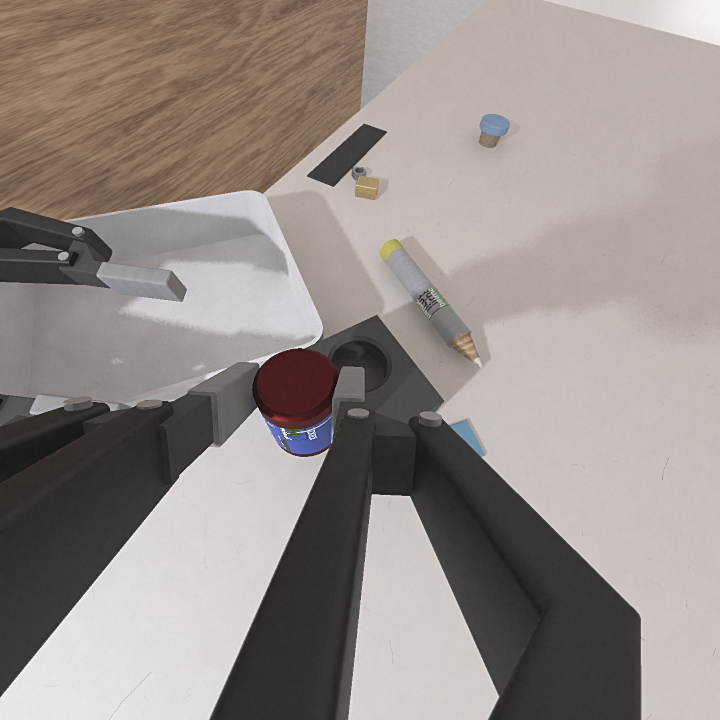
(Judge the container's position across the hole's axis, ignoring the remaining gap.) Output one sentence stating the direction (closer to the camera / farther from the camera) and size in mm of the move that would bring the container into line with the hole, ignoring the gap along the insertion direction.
Move it 38.4 mm farther from the camera.
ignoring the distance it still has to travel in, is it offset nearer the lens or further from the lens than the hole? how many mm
nearer the lens, 38.4 mm
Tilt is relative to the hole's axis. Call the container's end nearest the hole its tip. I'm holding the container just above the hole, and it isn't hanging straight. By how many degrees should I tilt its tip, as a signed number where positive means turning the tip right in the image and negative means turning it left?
-4°
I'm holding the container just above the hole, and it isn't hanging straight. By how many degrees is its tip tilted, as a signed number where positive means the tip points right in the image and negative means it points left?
4°
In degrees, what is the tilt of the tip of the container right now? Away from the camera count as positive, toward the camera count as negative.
-6°
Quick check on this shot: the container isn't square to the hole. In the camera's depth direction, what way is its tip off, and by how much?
Toward the camera, 6°
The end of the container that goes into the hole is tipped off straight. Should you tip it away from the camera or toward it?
away
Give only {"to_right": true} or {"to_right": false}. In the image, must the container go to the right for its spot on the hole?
{"to_right": true}
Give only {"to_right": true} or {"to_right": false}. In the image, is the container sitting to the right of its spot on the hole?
{"to_right": false}
